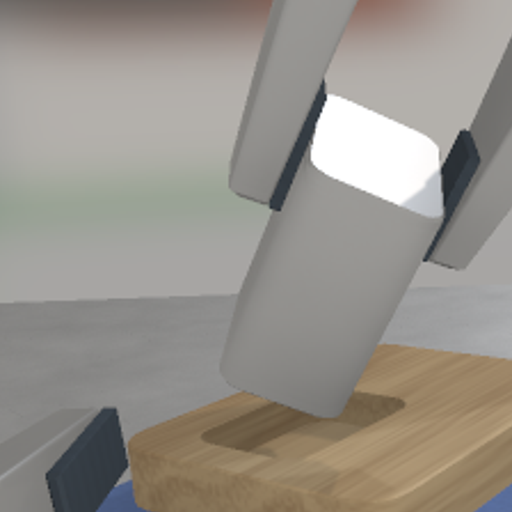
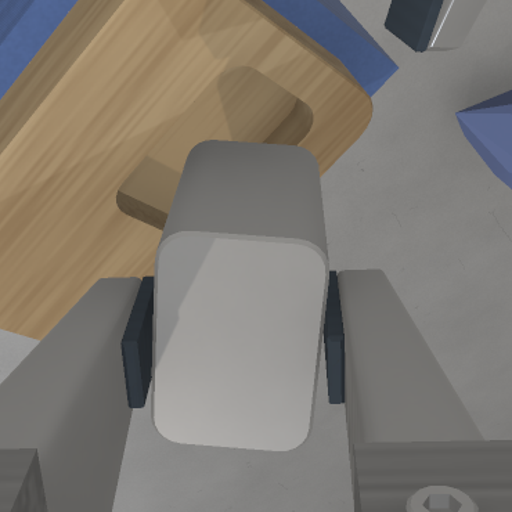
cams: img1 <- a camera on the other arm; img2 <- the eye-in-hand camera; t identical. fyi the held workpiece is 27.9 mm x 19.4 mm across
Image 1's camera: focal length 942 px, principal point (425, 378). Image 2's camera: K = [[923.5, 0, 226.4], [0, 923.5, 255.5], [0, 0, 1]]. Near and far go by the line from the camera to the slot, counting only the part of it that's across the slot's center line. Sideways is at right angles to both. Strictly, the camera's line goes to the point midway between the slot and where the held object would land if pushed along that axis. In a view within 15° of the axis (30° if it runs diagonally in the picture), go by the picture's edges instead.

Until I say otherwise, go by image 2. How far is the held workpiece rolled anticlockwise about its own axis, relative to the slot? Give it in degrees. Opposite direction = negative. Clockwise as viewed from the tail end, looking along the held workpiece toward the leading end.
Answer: 37.8
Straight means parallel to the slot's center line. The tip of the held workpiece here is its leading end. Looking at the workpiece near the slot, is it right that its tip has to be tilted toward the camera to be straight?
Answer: Yes
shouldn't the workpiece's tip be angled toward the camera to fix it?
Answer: yes
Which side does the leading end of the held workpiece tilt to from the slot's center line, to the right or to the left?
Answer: Right
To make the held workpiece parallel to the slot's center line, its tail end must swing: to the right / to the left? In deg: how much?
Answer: 12.4° right
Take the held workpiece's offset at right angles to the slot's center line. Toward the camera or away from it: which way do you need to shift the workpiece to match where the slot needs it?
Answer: Toward
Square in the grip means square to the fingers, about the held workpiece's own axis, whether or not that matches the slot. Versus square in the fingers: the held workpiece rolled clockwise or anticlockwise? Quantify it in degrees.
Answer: 6.7° clockwise
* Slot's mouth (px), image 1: (307, 419)
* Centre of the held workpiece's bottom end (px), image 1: (288, 350)
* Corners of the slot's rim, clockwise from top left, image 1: (186, 438), (315, 384), (417, 401), (296, 463)
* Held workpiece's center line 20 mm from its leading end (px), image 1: (336, 247)
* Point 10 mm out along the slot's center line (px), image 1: (302, 355)
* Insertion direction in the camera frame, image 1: [0.04, 0.96, 0.29]
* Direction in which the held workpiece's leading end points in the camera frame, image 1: [-0.43, 0.73, 0.53]
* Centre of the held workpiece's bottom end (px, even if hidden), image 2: (248, 231)
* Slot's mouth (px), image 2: (216, 159)
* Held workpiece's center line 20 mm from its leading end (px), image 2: (242, 289)
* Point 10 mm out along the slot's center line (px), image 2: (240, 202)
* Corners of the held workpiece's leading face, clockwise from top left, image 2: (190, 140), (318, 149), (301, 316), (183, 307)
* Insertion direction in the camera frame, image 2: [-0.36, -0.67, 0.64]
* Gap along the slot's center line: 9.1 mm
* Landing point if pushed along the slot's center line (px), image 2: (226, 193)
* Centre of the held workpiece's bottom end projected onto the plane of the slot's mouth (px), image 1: (292, 405)
